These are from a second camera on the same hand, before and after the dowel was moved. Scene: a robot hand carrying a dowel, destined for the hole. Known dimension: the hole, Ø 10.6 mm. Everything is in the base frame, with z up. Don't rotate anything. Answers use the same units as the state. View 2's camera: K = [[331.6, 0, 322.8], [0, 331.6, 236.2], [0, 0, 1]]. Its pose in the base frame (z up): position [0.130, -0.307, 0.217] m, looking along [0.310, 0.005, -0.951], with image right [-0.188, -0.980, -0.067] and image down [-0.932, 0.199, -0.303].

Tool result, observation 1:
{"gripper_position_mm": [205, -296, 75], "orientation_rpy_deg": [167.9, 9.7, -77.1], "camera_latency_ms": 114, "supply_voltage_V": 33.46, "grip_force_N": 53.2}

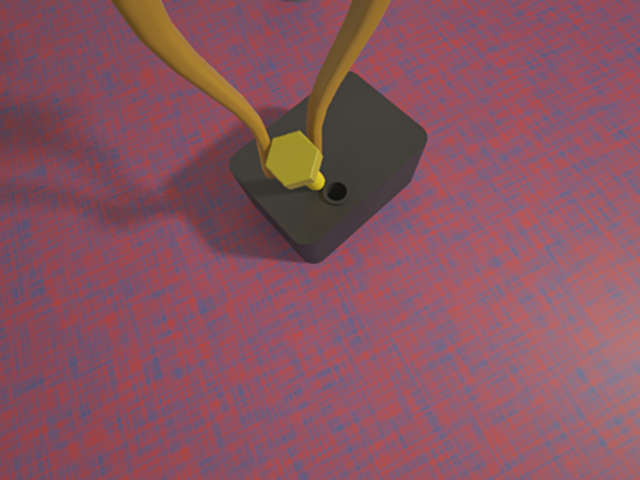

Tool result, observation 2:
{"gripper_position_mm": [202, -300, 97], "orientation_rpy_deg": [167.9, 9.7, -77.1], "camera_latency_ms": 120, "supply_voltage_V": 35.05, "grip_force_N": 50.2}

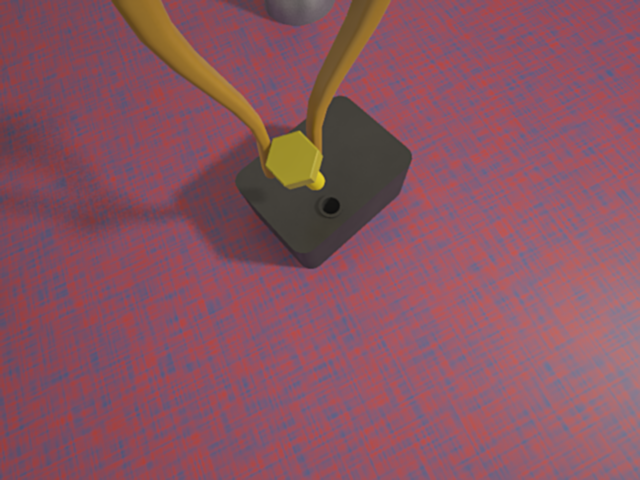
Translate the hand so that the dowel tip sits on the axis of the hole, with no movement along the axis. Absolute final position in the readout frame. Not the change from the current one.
[197, -306, 97]
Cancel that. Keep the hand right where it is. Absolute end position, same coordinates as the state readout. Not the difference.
[202, -300, 97]
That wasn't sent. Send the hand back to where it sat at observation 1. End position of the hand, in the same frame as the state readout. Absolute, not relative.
[205, -296, 75]
